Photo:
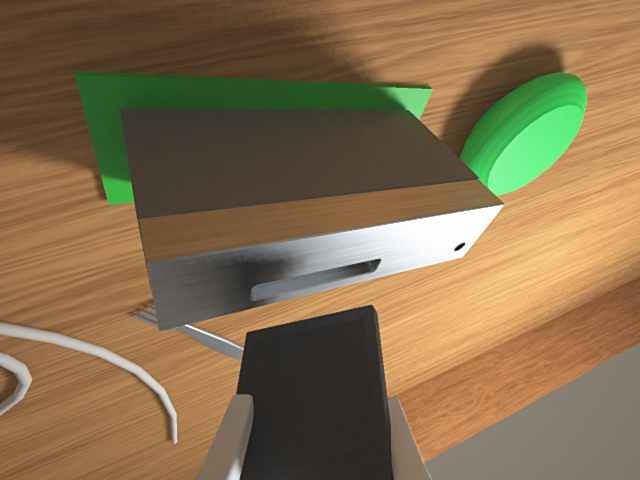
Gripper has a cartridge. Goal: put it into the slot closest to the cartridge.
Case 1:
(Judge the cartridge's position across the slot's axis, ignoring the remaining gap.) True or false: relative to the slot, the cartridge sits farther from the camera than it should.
True
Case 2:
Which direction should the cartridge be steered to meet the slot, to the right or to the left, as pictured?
It should be steered to the right.
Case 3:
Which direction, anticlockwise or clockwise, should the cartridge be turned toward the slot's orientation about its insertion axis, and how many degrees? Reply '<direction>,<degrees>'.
clockwise,36
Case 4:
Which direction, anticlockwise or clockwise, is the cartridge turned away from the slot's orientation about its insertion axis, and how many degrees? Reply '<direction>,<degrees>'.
anticlockwise,36
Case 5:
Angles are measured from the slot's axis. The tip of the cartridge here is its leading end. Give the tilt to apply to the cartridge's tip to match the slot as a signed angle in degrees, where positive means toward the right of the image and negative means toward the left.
-22°
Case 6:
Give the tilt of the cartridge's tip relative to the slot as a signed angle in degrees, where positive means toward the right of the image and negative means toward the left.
+22°
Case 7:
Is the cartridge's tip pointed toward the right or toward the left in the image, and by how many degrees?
Toward the right, 22°
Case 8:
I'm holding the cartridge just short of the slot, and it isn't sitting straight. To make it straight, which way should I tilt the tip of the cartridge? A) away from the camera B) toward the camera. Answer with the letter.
B
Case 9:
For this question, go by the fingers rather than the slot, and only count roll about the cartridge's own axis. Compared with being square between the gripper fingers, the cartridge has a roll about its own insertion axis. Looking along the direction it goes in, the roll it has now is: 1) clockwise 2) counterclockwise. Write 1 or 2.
2
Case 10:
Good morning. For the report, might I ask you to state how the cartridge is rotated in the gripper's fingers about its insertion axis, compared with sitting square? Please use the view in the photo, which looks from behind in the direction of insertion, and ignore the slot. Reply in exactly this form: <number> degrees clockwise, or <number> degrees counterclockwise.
24 degrees counterclockwise
